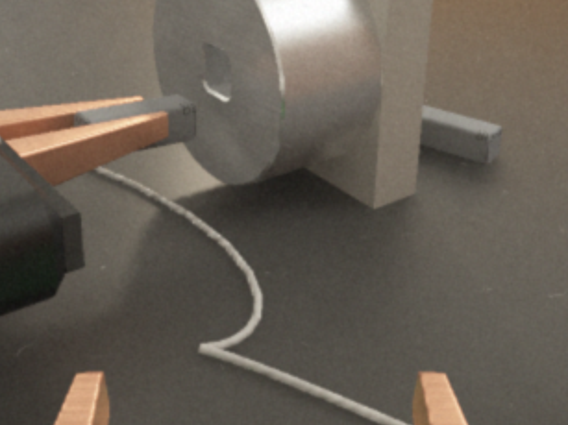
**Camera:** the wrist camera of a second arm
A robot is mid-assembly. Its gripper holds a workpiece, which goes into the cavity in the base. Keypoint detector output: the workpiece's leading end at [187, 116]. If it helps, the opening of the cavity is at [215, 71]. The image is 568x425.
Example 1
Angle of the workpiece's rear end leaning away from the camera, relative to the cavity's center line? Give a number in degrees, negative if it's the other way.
-1
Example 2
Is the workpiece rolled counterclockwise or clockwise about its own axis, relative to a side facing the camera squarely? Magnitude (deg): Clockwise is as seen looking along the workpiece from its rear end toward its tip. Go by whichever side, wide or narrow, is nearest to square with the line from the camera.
23° clockwise
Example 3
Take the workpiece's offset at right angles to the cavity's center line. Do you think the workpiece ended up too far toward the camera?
No
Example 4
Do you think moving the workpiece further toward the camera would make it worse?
No
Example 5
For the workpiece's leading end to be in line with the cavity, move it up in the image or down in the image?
Up
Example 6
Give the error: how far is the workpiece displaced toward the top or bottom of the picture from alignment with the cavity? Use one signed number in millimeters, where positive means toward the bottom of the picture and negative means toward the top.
+14.2 mm
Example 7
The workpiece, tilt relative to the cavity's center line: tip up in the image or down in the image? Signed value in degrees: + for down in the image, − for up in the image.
3
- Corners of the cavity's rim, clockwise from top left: [202, 41], [229, 54], [229, 101], [203, 86]
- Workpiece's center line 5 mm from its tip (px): [175, 118]
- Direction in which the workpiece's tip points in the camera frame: [0.82, -0.14, 0.56]
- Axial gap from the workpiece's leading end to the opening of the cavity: 12.8 mm
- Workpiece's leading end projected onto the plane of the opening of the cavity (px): [215, 109]
